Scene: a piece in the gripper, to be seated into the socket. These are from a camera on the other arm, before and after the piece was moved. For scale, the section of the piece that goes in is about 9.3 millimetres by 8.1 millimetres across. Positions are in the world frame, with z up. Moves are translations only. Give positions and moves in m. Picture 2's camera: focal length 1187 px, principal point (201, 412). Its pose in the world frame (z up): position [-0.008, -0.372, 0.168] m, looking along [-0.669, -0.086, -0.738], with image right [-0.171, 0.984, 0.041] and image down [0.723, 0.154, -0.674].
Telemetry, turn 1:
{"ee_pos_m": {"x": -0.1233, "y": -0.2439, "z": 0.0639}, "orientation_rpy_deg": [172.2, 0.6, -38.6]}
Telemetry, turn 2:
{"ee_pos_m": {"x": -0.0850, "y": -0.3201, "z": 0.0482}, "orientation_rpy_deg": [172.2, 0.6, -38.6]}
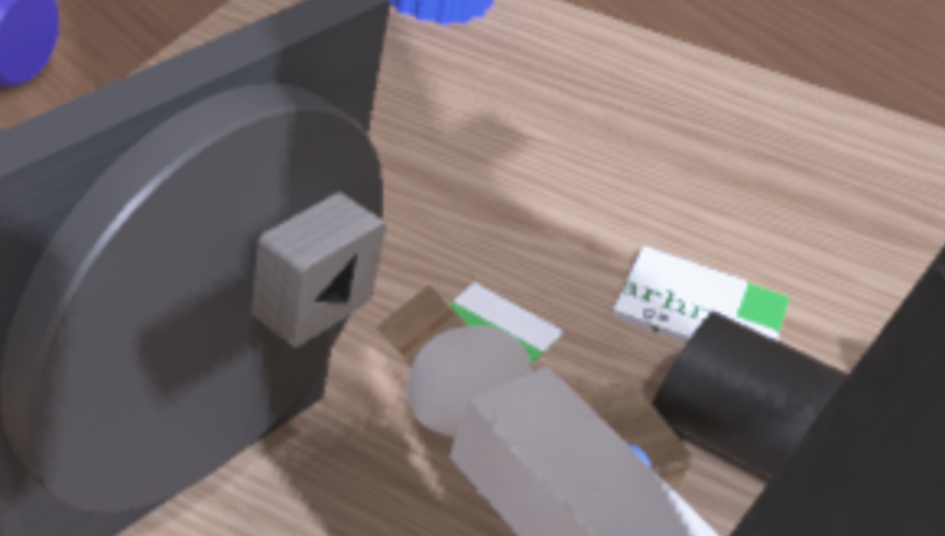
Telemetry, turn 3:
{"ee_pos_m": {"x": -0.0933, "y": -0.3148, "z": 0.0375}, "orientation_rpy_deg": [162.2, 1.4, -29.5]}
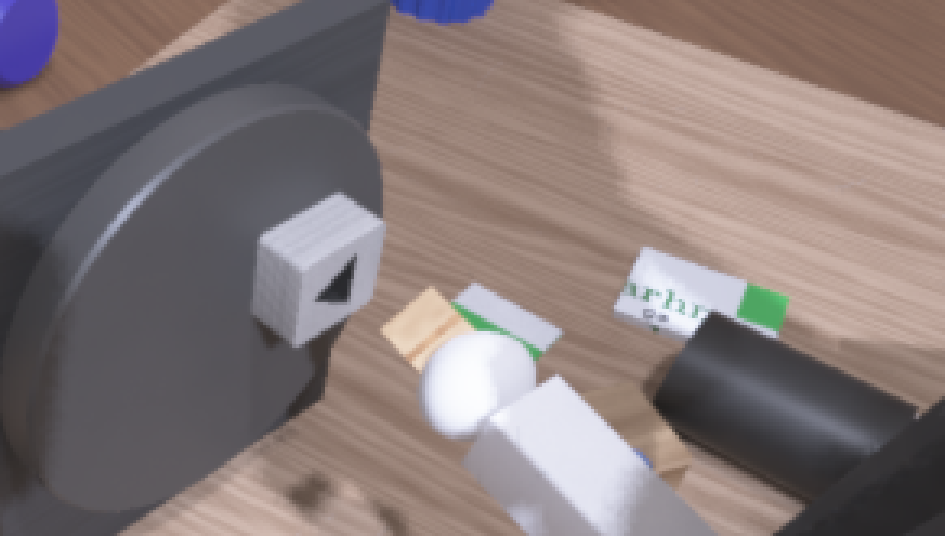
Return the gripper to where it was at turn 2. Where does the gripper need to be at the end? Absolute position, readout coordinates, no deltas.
{"x": -0.0850, "y": -0.3201, "z": 0.0482}
